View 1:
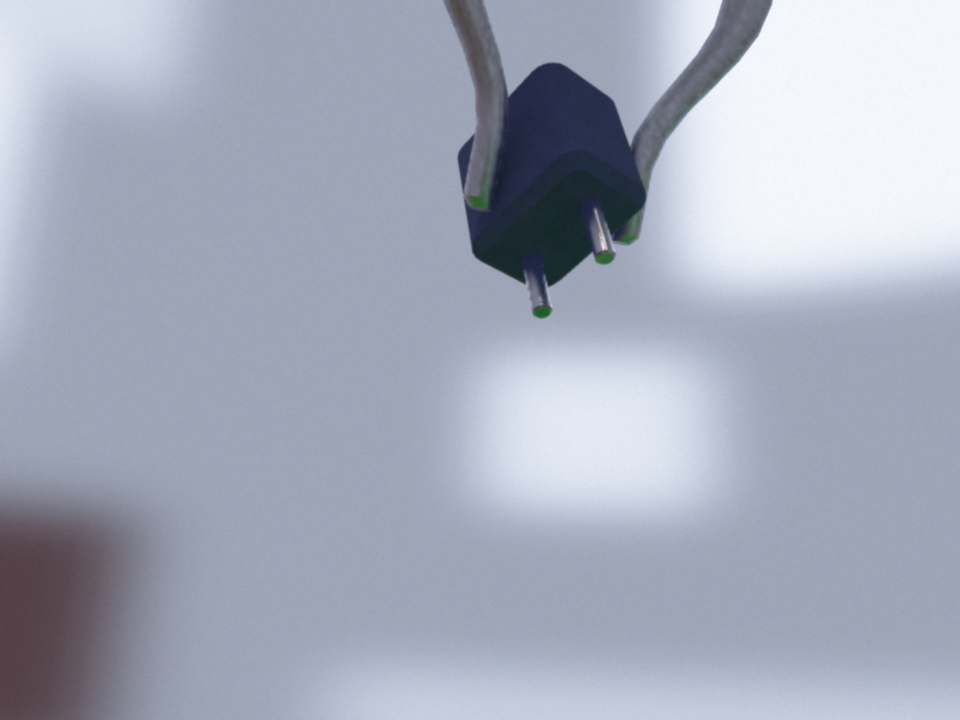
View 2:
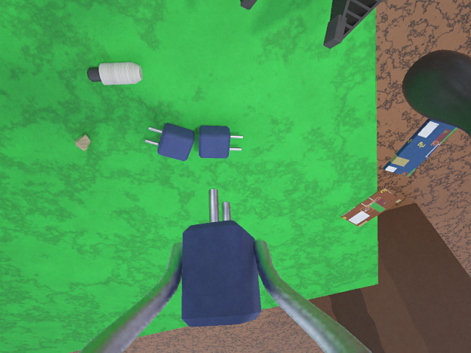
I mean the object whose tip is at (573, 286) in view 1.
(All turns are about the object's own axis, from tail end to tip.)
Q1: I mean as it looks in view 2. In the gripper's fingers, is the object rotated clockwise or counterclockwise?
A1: counterclockwise
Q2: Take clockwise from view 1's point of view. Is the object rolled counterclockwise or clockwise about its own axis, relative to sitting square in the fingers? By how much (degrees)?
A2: clockwise, 18 degrees
